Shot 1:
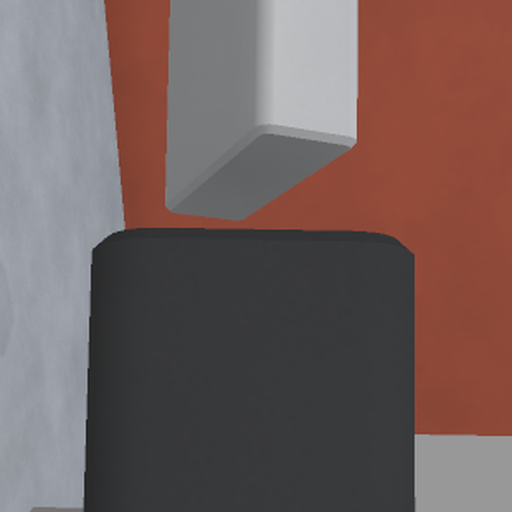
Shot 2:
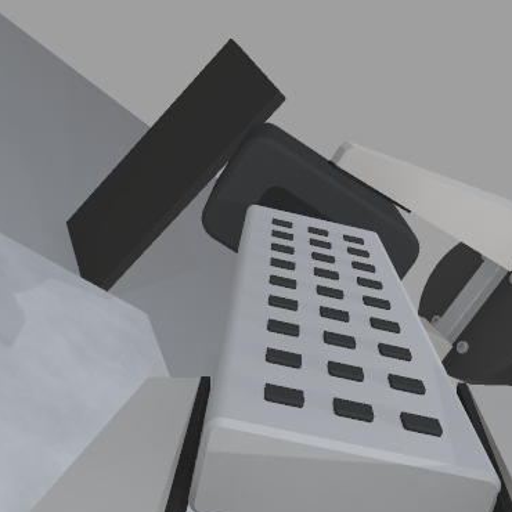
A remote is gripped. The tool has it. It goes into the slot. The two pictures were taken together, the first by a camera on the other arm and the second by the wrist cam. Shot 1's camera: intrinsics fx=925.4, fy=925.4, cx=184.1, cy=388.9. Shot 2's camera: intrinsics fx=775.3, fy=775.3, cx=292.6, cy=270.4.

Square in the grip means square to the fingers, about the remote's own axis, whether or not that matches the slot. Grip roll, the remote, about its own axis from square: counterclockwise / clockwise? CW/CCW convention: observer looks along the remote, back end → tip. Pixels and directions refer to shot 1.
Clockwise
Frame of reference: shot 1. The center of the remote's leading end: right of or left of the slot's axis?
Right
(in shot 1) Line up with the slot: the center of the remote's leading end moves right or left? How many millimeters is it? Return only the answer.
2.7 mm left
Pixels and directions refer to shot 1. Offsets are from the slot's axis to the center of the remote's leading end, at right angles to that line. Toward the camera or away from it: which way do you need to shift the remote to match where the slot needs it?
Toward
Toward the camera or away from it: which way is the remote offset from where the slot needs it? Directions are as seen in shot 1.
Away
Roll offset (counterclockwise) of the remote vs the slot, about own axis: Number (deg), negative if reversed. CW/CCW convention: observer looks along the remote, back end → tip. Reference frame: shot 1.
20
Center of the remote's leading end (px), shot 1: (250, 183)
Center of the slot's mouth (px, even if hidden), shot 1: (227, 285)
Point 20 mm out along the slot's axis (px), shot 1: (230, 133)
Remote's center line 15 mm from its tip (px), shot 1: (252, 75)
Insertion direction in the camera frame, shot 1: [-0.02, 1.00, -0.10]
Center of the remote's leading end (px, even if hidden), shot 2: (308, 241)
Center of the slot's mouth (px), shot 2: (314, 244)
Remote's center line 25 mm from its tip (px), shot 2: (312, 267)
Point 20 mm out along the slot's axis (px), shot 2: (317, 263)
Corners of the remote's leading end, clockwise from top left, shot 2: (251, 206), (376, 234), (365, 275), (241, 247)
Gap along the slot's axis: 14.8 mm
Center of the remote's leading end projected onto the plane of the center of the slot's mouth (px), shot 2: (307, 228)
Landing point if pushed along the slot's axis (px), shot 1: (248, 292)
